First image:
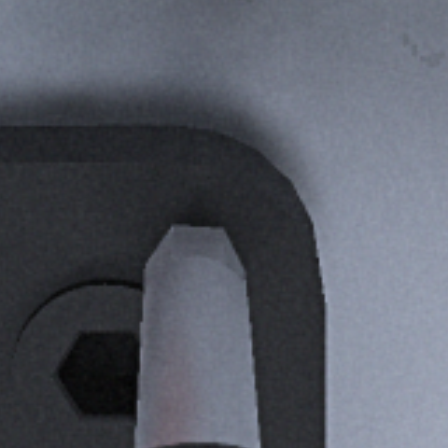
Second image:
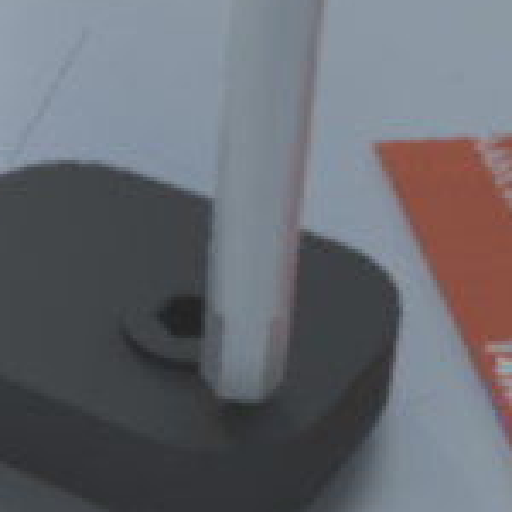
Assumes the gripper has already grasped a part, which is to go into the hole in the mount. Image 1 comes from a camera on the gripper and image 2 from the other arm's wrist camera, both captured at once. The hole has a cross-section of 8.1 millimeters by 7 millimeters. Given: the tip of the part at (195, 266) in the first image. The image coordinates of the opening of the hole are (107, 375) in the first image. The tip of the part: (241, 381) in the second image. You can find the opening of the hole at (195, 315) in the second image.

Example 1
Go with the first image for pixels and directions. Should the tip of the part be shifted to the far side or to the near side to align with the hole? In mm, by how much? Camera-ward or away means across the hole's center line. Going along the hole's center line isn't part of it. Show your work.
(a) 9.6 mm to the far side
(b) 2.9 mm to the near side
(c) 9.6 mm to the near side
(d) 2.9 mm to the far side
The first image: tip at (195, 266), hole at (107, 375)
The second image: tip at (241, 381), hole at (195, 315)
Let g be the gap along the axis, d the offset away from the first image's camera, and s the offset to the right in the first image
s ≈ 6.3 mm
In the first image it looks -9.2 mm out along the axis: 0.35 g + 0.93 d - 0.05 s = -9.2
In the second image it looks -6.1 mm out along the axis: 0.81 g + 0.32 d - 0.5 s = -6.1
Solving: g = 0.2 mm, d = -9.6 mm
=> a
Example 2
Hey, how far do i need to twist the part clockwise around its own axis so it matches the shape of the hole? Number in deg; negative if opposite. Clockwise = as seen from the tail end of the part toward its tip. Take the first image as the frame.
-5
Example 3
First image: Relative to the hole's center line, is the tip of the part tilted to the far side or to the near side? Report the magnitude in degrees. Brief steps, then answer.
If it were straight, the part would be seen about 18° from end-on
It's seen about 17° from end-on
Its tail end leans 18 - 17 = 1° to the near side, so its tip points to the far side
=> far side, 1°
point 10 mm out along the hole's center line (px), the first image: (102, 422)
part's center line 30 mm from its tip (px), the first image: (197, 402)
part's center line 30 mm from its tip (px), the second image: (267, 108)
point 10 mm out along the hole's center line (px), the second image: (201, 232)
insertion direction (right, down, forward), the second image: [0.02, 0.78, 0.62]
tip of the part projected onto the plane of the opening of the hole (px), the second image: (241, 382)
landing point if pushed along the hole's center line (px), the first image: (195, 265)
